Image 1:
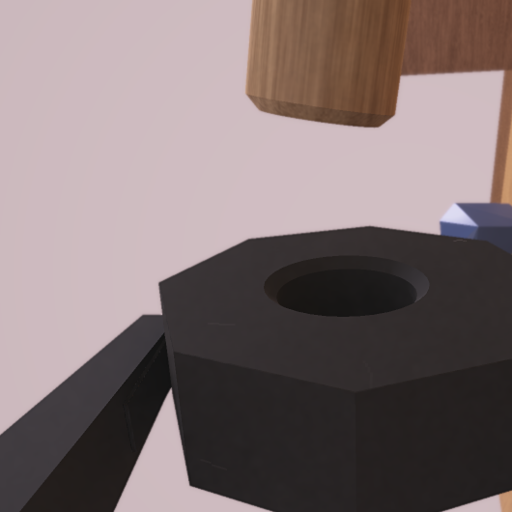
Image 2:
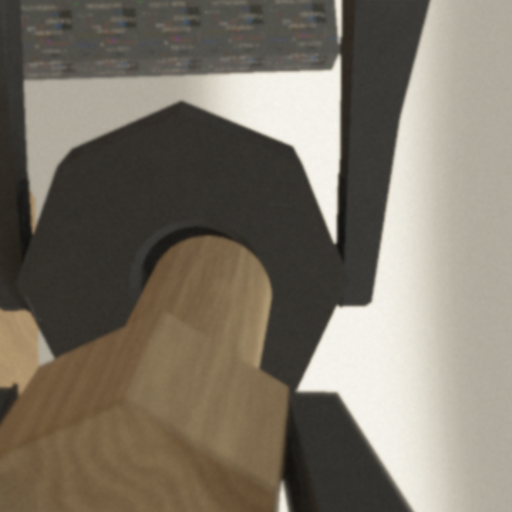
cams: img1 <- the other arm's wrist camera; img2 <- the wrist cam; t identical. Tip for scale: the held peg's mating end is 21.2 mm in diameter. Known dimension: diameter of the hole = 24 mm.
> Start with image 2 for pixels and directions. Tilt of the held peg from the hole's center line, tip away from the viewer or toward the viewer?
toward
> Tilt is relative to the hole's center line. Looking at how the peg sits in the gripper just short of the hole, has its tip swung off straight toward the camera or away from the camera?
Its tip has swung 5° toward the camera.
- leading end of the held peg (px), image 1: [319, 118]
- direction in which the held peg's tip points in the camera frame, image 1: [-0.15, 0.95, 0.27]
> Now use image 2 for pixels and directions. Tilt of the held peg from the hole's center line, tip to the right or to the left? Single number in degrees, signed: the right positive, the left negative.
7
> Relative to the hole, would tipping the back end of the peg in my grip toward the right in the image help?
Yes
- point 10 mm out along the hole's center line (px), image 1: [346, 226]
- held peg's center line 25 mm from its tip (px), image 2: [191, 351]
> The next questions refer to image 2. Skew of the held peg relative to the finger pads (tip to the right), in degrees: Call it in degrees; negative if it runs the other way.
9
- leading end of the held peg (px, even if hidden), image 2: [211, 289]
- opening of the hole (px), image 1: [347, 282]
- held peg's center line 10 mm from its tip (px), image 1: [327, 45]
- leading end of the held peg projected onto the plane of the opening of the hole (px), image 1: [324, 301]
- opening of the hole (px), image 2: [196, 284]
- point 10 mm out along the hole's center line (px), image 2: [196, 300]
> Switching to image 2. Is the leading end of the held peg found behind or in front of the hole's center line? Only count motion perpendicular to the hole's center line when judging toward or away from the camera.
in front
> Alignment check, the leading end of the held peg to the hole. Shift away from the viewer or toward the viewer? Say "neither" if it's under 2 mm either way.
away
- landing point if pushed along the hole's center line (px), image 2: [211, 247]
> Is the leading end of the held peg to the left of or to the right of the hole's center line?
right
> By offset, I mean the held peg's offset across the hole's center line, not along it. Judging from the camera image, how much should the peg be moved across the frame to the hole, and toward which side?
2.9 mm toward the left
